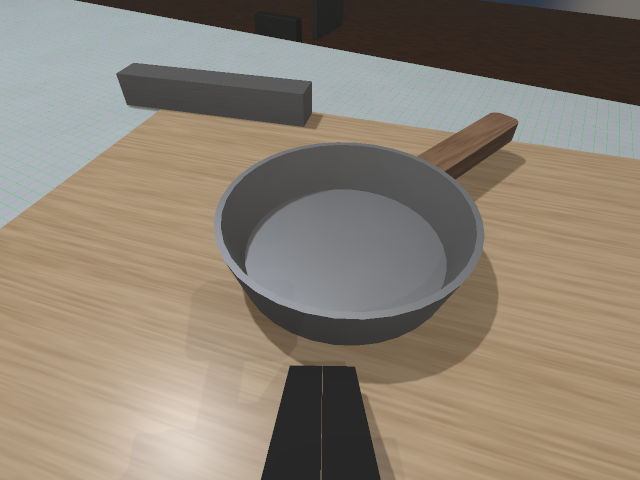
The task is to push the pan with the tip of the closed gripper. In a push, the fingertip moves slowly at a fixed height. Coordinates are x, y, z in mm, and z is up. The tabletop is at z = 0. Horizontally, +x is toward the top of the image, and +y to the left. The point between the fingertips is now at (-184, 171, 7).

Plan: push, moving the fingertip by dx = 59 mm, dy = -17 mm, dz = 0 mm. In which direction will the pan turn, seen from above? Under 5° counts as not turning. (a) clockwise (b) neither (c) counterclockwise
b

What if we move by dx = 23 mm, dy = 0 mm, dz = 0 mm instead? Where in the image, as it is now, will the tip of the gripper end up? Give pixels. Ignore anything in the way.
(321, 337)

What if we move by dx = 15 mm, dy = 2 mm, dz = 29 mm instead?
(316, 316)
